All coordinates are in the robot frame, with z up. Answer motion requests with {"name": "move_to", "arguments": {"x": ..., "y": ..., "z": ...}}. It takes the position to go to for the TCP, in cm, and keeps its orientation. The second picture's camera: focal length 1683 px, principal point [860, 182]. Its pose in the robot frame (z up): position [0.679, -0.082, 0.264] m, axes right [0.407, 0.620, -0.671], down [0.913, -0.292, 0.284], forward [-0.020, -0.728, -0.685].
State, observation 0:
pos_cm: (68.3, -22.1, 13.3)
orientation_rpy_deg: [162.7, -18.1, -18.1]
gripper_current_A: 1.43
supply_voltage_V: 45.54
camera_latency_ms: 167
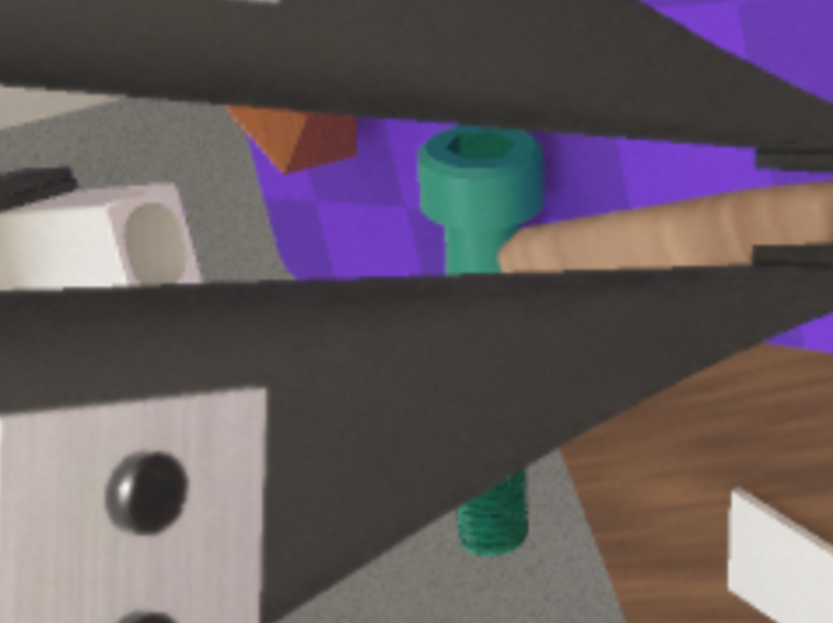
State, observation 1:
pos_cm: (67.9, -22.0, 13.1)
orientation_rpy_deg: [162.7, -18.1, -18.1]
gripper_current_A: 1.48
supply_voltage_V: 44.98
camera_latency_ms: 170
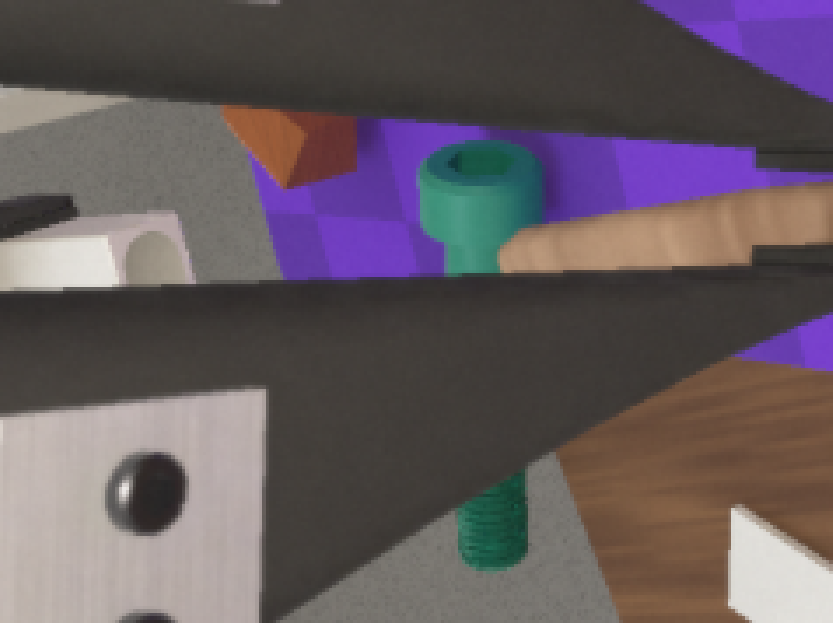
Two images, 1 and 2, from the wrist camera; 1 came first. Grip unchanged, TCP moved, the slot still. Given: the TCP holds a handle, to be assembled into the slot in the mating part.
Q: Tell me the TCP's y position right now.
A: -22.0

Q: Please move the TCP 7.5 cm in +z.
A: {"name": "move_to", "arguments": {"x": 67.9, "y": -22.0, "z": 20.6}}

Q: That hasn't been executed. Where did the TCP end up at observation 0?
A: (68.3, -22.1, 13.3)
